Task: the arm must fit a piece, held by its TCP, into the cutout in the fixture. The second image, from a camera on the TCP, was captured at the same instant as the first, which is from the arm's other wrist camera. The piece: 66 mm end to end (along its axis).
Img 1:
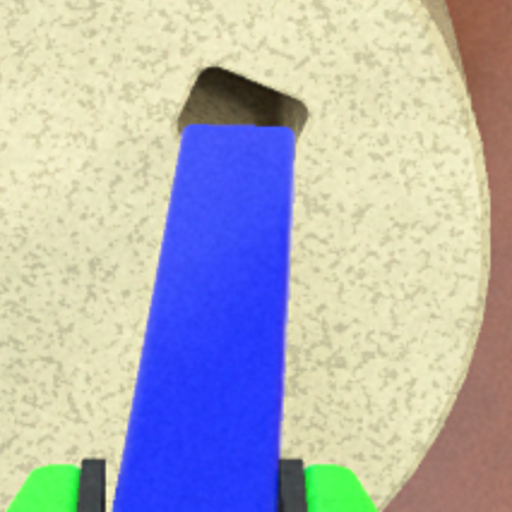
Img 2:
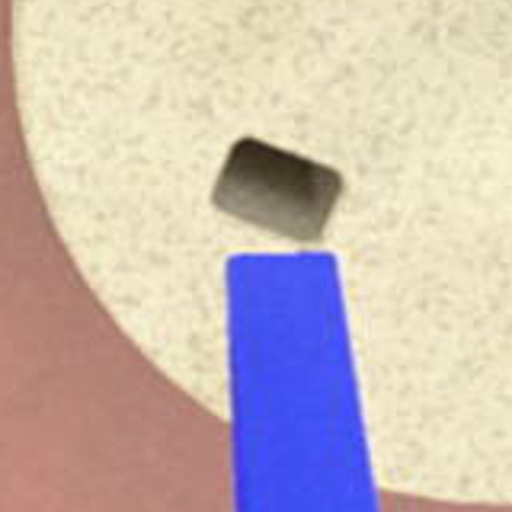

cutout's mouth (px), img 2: [277, 192]
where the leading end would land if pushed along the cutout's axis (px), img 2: [279, 219]
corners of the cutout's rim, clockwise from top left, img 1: [204, 62], [314, 108], [279, 180], [170, 135]
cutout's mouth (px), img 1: [242, 122]
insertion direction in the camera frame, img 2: [-0.03, -0.33, 0.94]
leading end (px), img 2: [281, 286]
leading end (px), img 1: [238, 160]

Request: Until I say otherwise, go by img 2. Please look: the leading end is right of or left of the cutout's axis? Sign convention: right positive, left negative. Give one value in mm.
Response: 0.2
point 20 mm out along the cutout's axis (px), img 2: [279, 287]

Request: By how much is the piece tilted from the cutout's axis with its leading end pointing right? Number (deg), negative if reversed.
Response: -2

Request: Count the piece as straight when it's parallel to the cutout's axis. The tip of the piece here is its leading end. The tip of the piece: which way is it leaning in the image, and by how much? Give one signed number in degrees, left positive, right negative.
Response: 2°

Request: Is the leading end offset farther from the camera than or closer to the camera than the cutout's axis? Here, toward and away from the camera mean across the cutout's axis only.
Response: farther
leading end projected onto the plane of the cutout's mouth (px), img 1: [240, 96]

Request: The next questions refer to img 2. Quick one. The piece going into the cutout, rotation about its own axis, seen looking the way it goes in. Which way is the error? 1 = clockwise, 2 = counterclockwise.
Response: 2
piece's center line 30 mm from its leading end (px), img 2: [301, 472]
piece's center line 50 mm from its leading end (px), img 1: [201, 481]
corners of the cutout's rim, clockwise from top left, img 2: [238, 133], [349, 177], [315, 251], [204, 208]
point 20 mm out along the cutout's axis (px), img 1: [239, 217]

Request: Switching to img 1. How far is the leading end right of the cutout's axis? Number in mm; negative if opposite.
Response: -0.2

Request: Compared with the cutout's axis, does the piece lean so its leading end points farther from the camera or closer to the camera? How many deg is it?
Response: farther, 1°
